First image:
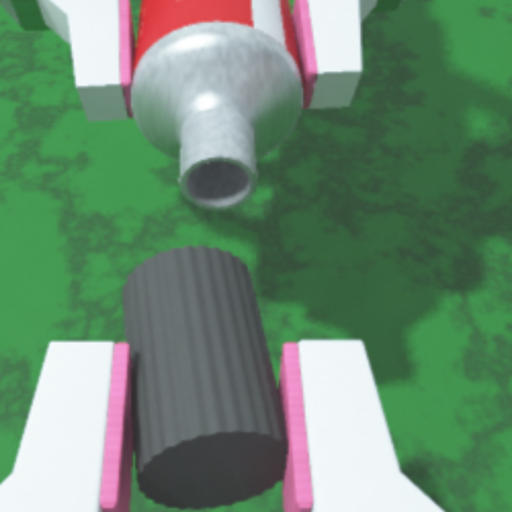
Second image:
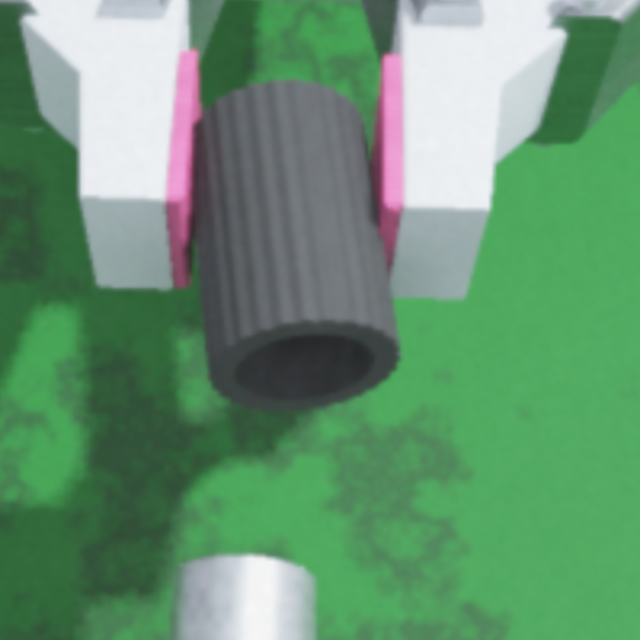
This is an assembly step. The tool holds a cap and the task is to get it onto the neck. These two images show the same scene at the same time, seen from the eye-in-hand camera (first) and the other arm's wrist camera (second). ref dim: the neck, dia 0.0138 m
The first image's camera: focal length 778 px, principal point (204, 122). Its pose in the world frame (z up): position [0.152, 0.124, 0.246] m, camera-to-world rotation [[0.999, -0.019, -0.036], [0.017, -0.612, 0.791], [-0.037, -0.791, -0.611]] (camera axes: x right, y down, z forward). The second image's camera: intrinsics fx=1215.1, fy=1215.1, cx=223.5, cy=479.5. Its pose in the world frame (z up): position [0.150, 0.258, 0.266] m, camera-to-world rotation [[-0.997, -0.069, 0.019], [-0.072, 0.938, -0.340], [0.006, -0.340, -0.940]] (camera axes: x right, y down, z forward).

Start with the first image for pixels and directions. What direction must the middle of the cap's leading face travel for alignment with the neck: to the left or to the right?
Right
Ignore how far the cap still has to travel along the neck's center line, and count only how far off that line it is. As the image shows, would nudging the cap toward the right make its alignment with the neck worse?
No
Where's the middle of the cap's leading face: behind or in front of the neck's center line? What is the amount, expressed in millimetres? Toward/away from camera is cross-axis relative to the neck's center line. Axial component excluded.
0 mm
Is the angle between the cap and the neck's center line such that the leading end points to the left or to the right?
Left
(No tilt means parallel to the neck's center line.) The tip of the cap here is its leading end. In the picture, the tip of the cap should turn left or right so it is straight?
right
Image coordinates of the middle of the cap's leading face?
(187, 288)
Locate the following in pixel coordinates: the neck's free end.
(218, 184)
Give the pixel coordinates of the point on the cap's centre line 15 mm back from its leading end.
(200, 374)
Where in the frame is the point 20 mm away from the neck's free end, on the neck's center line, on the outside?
(220, 273)
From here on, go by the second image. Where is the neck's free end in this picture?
(244, 577)
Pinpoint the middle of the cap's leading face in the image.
(304, 368)
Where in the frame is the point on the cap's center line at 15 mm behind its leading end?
(289, 246)
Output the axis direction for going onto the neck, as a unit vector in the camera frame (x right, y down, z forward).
[-0.06, 0.92, -0.38]
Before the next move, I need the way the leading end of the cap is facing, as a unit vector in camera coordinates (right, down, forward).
[0.09, 0.92, -0.38]
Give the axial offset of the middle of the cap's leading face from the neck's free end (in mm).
23
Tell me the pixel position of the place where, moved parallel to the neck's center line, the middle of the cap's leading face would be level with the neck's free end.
(297, 579)
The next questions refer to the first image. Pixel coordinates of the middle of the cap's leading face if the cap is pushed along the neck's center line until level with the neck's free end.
(189, 184)
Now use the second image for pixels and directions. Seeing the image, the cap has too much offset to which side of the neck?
The right
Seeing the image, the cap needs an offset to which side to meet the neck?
The left
